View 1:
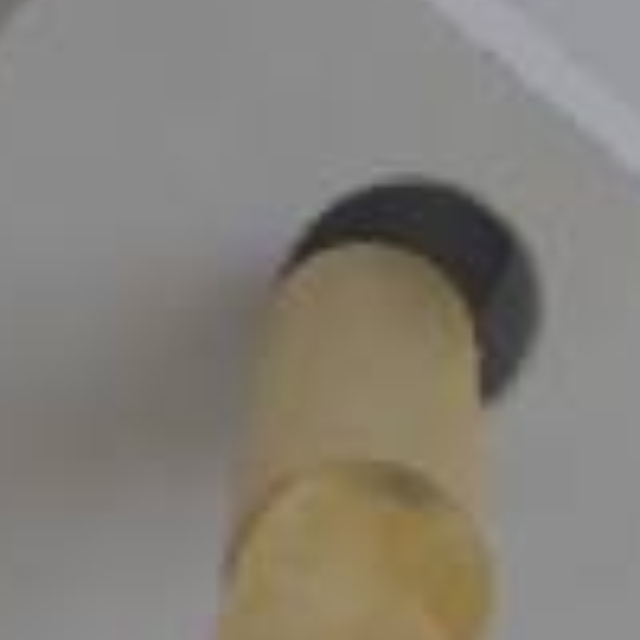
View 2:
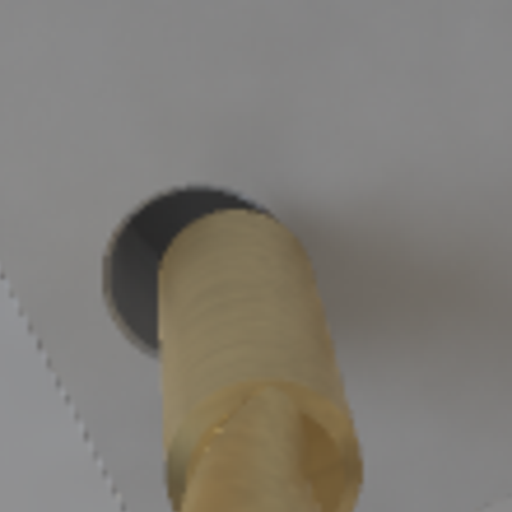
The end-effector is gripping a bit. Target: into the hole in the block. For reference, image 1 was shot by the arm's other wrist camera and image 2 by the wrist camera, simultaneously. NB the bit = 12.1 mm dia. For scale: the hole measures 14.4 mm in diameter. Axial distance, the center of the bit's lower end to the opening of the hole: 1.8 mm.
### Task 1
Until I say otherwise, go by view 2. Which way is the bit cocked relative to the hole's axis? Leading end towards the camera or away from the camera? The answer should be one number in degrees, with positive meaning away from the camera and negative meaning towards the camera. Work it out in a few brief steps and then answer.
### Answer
Leading end at x=234, y=280
30 mm back along its center line: x=255, y=416
If it were straight, that would be at x=232, y=436
The difference has a component of 20.8 px towards the camera
At about 14.22 px/mm, that's 20.8 / 14.22 = 1.5 mm
Its back end leans asin(1.5 / 30) = 3° that way, so its leading end points away from the camera
Answer: 3

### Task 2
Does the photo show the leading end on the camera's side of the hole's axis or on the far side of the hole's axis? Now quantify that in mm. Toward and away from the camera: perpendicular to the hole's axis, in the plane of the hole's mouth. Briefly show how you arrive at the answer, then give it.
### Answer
Leading end at x=234, y=280, hole at x=199, y=278
Gap along the axis ≈ 1.8 mm
Pushed straight in, it lands at x=235, y=273
Its miss has a component of 6.0 px towards the camera
Scale that way ≈ 12.04 px/mm
Offset = 6.0 / 12.04 = 0.5 mm
Answer: 0.5 mm to the camera's side

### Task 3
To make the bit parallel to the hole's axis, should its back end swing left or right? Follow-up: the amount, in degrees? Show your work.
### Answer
Leading end at x=234, y=280
30 mm back along its center line: x=255, y=416
If it were straight, that would be at x=232, y=436
The difference has a component of 22.3 px right
At about 15.28 px/mm, that's 22.3 / 15.28 = 1.5 mm
Its back end leans asin(1.5 / 30) = 3° that way, so its leading end points left
Answer: 3 degrees left
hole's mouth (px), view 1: x=407, y=309
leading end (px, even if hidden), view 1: x=366, y=343
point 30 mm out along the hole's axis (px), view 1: x=424, y=435
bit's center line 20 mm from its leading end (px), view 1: x=362, y=451
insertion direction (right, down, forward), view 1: [0.00, -0.26, 0.97]
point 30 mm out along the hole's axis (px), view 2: x=190, y=431
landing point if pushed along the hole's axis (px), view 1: x=366, y=336
